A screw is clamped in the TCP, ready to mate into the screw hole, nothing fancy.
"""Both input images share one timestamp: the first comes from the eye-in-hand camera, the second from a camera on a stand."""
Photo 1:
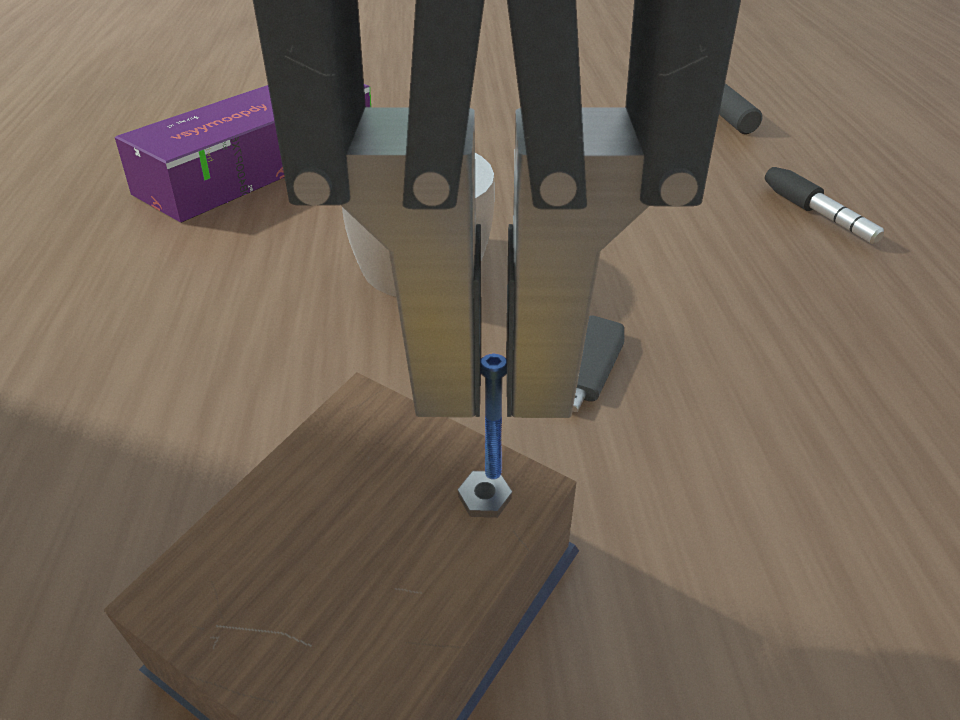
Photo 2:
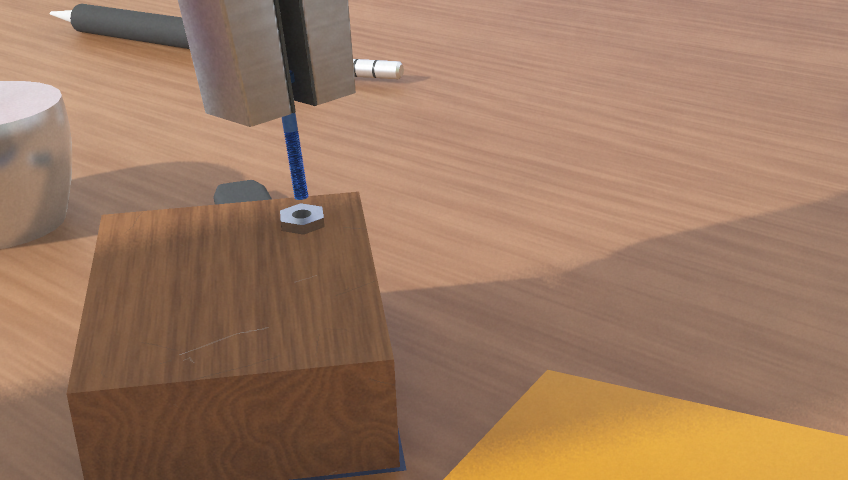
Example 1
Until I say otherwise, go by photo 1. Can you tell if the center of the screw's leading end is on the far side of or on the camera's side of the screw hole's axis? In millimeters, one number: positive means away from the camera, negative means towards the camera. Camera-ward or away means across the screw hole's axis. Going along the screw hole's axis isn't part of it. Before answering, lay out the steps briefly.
Photo 1: tip at (493, 474), screw hole at (484, 490)
Photo 2: tip at (301, 197), screw hole at (301, 214)
Let g be the gap along the axis, d the offset away from photo 1's camera, and s the offset to the right in photo 1
s ≈ 1.6 mm
In photo 1 it looks 3.0 mm out along the axis: 0.58 g + 0.81 d - 0.01 s = 3.0
In photo 2 it looks 3.4 mm out along the axis: 0.89 g + 0.37 d + 0.25 s = 3.4
Solving: g = 2.6 mm, d = 1.9 mm
So: +1.9
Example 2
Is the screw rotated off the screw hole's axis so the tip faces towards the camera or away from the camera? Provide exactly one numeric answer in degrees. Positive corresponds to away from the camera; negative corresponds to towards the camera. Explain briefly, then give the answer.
If it were straight, the screw would be seen about 37° from end-on
It's seen about 44° from end-on
Its tail end leans 44 - 37 = 7° away from the camera, so its tip points towards the camera
So: -7
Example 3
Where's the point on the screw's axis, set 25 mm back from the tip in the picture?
(493, 367)
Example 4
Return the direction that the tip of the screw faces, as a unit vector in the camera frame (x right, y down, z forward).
[0.01, 0.80, 0.61]
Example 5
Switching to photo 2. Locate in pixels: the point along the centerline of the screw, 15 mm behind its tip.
(290, 127)
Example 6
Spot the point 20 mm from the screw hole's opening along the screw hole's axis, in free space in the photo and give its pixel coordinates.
(293, 123)
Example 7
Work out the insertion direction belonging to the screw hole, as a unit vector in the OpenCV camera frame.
[0.03, 0.88, 0.47]
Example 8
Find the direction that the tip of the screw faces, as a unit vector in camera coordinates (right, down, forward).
[0.11, 0.92, 0.38]
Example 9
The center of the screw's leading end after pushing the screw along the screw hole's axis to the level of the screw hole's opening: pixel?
(302, 208)
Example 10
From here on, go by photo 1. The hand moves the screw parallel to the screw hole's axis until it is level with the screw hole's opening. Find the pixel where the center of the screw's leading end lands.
(493, 482)
